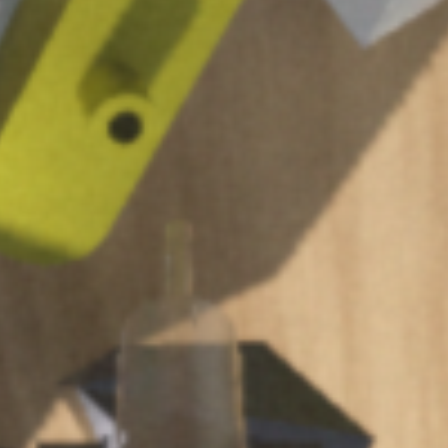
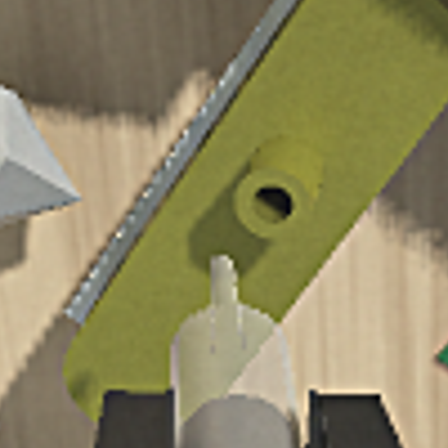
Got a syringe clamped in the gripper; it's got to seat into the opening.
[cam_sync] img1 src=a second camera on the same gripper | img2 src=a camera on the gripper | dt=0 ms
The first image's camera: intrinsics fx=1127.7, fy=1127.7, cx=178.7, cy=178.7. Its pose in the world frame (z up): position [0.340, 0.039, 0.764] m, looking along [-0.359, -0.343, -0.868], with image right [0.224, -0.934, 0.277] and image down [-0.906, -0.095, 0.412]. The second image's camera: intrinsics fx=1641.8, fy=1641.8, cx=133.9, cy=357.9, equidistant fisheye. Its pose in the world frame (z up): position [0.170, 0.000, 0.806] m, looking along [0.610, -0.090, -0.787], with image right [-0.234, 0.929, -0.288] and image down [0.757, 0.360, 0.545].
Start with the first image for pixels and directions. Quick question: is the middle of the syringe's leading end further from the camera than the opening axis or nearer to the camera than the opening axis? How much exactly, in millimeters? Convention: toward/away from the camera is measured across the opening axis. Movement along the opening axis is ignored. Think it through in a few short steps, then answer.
The first image: leading end at (179, 227), opening at (125, 127)
The second image: leading end at (221, 265), opening at (272, 204)
Let g be the gap along the axis, d the offset away from the first image's camera, and s the offset to the right in the first image
s ≈ 1.3 mm
In the first image it looks 14.7 mm out along the axis: 0.49 g + 0.87 d - 0.01 s = 14.7
In the second image it looks 9.4 mm out along the axis: 0.44 g - 0.71 d + 0.55 s = 9.4
Solving: g = 24.6 mm, d = 3.0 mm
Answer: Further, 3.0 mm
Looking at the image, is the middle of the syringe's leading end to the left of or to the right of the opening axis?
Right
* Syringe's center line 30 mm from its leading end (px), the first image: (179, 381)
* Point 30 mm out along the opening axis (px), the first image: (171, 235)
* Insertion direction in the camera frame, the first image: [-0.23, -0.49, 0.84]
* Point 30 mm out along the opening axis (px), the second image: (230, 304)
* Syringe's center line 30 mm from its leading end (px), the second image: (231, 388)
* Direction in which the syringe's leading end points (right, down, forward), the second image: [0.01, -0.48, 0.87]
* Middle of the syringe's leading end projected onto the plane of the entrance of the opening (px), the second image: (257, 186)
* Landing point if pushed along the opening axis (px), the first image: (140, 140)
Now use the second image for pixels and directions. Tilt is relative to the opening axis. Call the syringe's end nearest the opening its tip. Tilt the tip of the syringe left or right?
Right
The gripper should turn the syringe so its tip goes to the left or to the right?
So the tip goes to the right.
